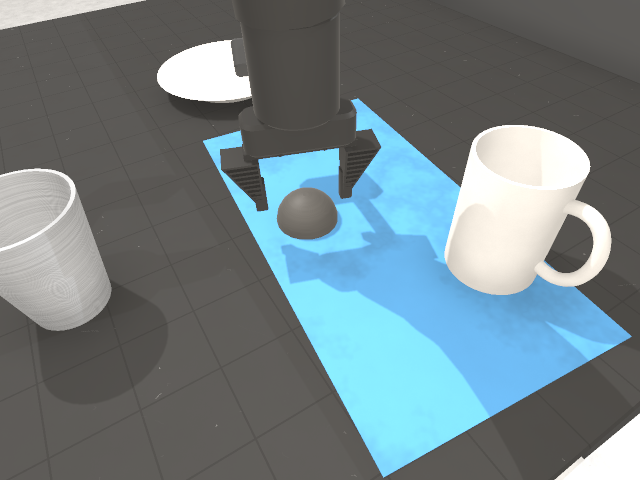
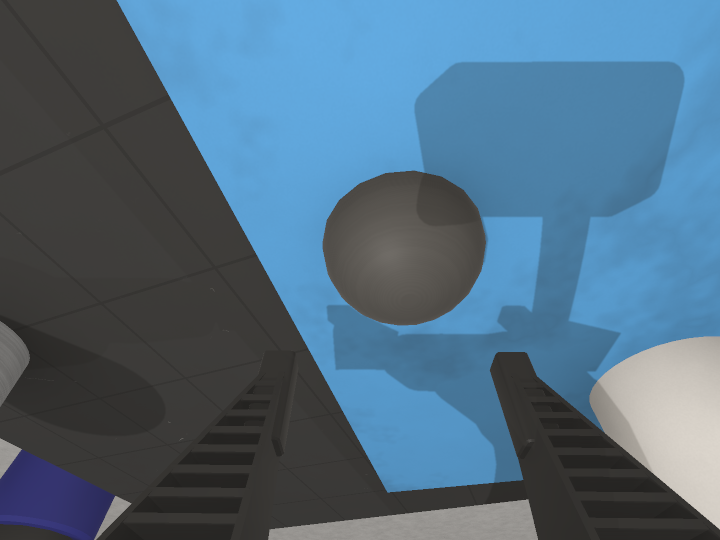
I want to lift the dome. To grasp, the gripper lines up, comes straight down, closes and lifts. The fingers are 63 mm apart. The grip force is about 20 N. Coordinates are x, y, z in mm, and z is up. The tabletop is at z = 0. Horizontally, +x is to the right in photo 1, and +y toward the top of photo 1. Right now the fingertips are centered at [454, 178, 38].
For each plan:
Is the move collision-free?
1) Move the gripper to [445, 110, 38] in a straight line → Yes
